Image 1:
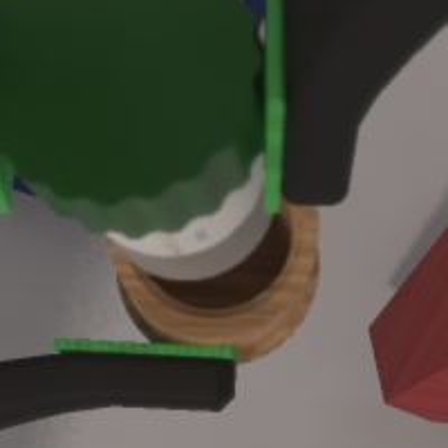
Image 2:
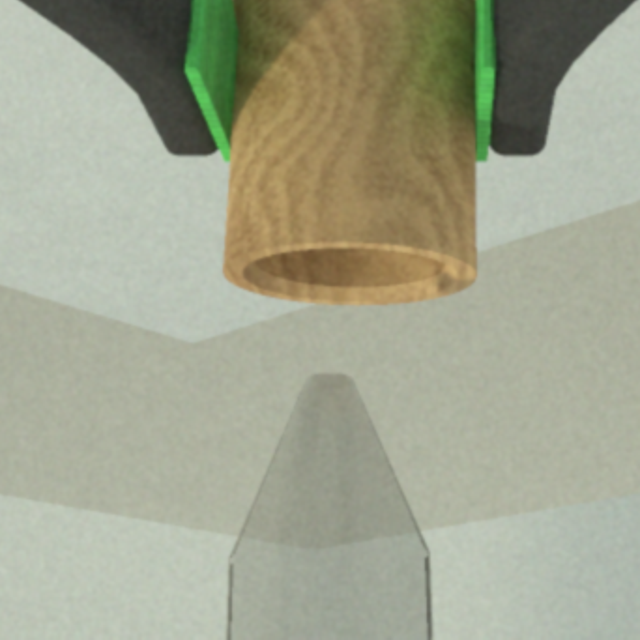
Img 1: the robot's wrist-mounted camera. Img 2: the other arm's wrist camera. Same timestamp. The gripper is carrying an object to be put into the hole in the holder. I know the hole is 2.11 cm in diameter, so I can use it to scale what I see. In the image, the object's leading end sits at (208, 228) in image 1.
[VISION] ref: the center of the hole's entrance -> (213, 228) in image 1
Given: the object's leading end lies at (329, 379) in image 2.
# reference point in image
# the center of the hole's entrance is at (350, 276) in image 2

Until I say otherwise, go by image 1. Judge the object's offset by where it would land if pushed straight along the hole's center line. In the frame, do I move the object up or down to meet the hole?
up

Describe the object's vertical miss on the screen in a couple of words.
Too far down

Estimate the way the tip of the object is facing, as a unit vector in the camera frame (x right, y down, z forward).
[0.10, 0.27, 0.96]

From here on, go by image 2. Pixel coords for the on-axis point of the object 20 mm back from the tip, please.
(329, 575)

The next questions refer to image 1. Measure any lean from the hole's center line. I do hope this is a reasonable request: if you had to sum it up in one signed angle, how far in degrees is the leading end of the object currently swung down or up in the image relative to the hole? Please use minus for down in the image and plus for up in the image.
-3°

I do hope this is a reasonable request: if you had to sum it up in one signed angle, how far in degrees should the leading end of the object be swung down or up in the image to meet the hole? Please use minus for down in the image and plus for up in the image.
+3°

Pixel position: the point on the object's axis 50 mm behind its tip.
(141, 110)

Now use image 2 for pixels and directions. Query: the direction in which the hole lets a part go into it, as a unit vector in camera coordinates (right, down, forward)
[0.00, -0.93, 0.37]

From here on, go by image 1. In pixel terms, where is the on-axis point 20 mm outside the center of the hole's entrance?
(210, 200)

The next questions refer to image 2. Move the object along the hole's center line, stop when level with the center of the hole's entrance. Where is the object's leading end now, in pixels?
(332, 276)

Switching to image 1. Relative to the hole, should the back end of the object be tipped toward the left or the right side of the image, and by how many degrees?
Toward the right side, 6 degrees

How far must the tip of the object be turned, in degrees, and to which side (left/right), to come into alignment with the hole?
6 degrees, left

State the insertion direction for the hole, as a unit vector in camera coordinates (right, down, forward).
[0.00, 0.22, 0.98]

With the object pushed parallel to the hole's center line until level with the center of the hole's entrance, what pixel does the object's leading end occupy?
(210, 243)

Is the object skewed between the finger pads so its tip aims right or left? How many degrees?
right, 6°

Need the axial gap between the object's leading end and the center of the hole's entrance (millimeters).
11 mm
